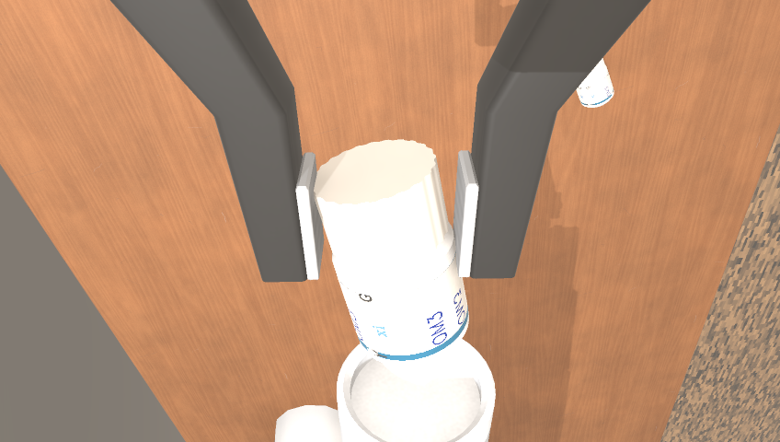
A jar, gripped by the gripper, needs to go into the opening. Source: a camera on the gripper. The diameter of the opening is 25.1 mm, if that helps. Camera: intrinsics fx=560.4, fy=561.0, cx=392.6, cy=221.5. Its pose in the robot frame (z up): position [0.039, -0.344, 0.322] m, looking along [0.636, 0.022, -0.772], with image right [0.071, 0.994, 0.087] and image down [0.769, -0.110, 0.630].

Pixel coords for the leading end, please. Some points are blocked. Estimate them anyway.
(415, 330)
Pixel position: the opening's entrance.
(415, 383)
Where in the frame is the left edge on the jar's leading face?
(371, 335)
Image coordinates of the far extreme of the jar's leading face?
(416, 300)
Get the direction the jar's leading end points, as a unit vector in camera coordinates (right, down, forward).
[0.21, 0.82, 0.54]
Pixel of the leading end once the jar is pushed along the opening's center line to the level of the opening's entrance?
(414, 365)
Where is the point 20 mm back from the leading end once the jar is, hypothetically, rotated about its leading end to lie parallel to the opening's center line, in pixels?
(417, 246)
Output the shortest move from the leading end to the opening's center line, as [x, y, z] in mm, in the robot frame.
[-0.2, -0.2, 4.1]
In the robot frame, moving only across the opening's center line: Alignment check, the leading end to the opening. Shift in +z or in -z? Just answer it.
+z
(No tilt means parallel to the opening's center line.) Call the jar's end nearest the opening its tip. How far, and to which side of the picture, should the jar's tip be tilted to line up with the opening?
12° to the left
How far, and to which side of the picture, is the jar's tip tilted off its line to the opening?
12° to the right
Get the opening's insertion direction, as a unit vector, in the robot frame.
[1.00, -0.07, 0.04]
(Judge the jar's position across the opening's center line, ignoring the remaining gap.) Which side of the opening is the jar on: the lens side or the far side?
the far side
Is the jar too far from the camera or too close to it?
Too far from the camera, by 4 mm.
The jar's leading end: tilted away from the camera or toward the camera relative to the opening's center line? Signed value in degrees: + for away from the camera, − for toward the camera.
-3
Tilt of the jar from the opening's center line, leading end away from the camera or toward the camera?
Toward
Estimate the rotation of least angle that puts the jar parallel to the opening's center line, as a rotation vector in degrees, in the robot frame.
[1, 5, -11]
